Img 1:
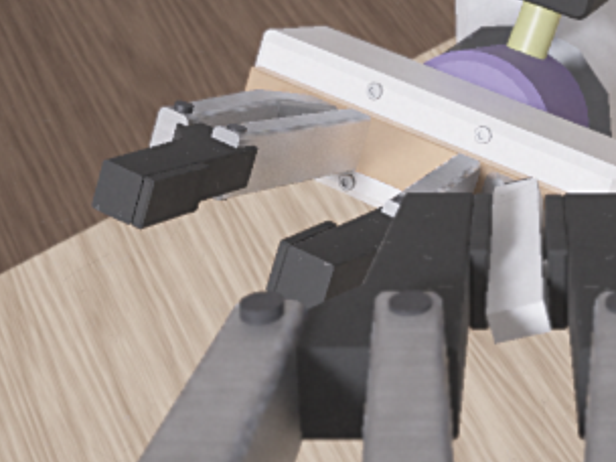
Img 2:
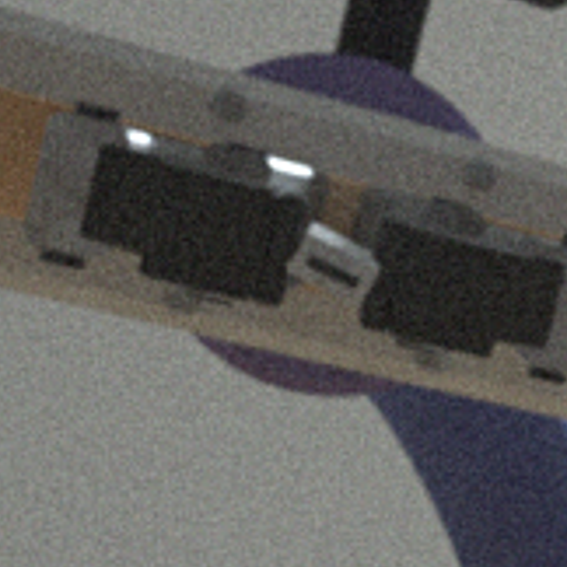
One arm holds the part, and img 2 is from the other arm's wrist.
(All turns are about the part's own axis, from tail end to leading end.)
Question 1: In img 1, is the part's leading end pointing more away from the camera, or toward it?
Away
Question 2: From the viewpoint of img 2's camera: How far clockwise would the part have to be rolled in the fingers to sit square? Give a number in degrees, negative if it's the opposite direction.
-14
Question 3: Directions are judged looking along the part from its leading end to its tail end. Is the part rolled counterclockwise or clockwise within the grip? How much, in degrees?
Clockwise, 14 degrees
